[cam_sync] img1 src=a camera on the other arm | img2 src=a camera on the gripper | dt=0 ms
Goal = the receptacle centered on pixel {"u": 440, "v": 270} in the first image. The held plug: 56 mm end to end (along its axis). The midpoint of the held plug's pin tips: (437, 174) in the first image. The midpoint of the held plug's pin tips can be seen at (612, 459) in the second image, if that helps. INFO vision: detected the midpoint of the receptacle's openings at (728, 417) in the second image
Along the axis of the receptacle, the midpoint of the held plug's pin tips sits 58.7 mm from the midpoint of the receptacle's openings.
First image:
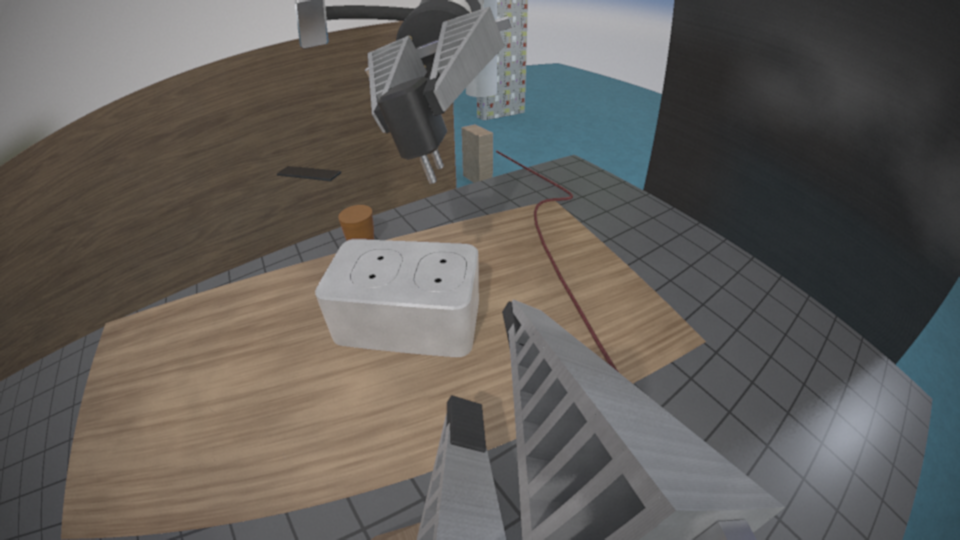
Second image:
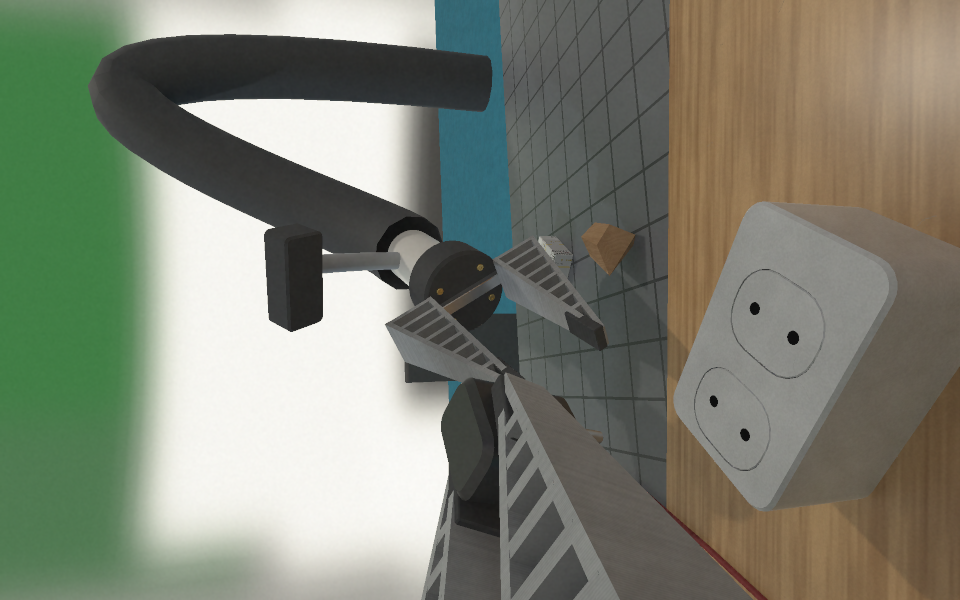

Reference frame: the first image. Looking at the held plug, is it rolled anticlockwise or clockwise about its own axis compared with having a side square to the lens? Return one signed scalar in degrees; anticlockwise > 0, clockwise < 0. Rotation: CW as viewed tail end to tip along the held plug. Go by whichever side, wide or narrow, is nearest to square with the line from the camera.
-22
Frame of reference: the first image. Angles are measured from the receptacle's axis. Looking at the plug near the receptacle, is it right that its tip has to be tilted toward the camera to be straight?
No
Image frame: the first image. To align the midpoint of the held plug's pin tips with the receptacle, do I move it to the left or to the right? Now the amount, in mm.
left, 2.4 mm
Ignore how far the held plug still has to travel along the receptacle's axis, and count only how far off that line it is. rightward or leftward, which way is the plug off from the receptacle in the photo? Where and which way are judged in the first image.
rightward
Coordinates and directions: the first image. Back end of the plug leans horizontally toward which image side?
Left
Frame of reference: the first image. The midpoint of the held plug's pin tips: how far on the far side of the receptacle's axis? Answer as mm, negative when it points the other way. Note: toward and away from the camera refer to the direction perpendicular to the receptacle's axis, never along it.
16.1
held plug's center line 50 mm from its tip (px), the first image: (405, 95)
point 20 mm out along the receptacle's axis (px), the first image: (438, 245)
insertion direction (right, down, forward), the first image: [0.01, 0.77, 0.64]
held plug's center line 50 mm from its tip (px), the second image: (477, 437)
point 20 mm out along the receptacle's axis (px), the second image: (684, 420)
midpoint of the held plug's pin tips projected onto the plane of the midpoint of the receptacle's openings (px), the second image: (758, 445)
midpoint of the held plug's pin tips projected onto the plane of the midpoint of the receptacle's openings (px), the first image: (443, 254)
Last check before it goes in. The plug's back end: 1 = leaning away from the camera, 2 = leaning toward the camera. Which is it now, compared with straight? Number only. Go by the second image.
2
